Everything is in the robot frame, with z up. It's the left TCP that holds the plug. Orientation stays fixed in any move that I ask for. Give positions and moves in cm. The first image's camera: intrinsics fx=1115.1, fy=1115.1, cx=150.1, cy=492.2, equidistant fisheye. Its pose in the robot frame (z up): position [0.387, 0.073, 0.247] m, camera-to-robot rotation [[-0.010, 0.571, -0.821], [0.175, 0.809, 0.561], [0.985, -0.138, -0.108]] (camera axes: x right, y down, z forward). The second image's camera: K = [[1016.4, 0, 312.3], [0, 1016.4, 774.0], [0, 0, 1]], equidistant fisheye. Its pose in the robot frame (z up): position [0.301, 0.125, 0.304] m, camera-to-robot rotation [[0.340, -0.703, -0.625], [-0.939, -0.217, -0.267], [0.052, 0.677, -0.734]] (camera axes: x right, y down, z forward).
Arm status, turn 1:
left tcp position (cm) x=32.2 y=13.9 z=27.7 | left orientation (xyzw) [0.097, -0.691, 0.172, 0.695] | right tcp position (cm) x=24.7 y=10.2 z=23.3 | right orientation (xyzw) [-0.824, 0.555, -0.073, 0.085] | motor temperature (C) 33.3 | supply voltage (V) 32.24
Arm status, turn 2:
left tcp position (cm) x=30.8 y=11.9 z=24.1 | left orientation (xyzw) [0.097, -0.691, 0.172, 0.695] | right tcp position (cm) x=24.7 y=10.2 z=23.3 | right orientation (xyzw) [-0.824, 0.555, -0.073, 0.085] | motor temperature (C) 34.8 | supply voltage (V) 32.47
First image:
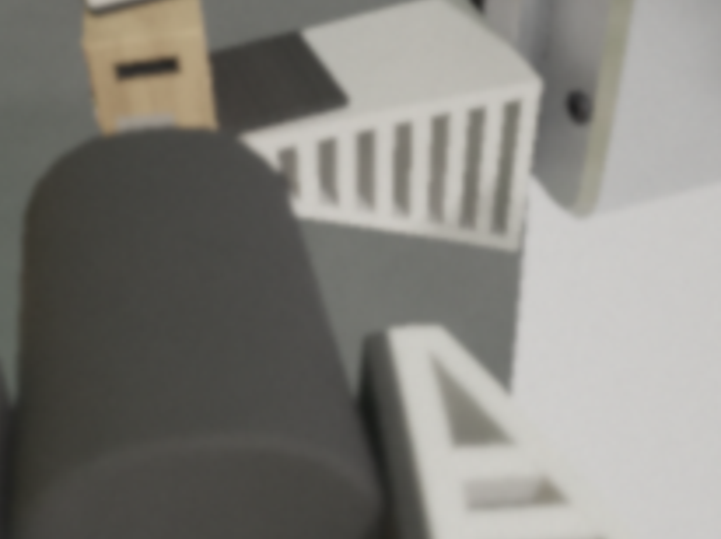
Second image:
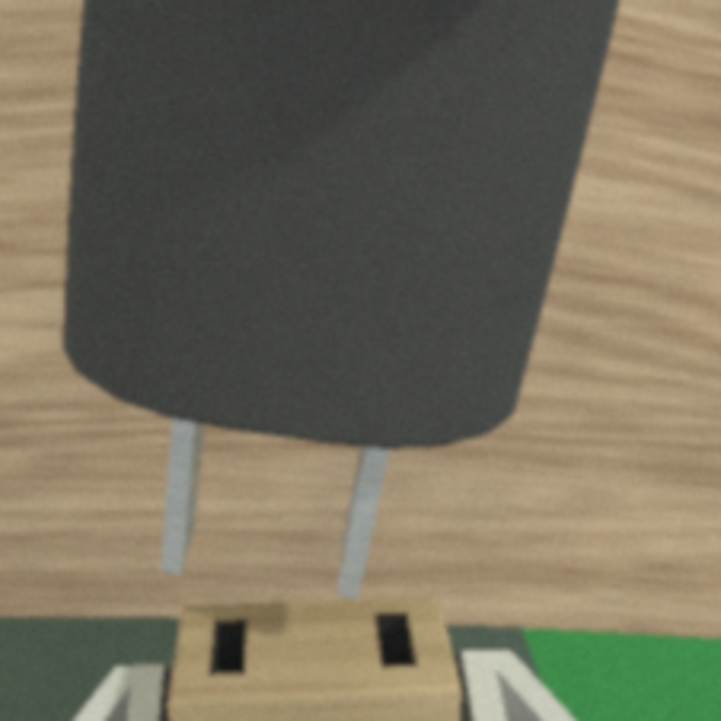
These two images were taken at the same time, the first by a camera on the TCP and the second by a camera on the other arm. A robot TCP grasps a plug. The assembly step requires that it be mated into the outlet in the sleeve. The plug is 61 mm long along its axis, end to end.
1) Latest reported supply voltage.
32.47 V

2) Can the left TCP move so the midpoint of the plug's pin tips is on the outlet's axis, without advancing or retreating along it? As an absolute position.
x=30.9 y=11.6 z=24.2
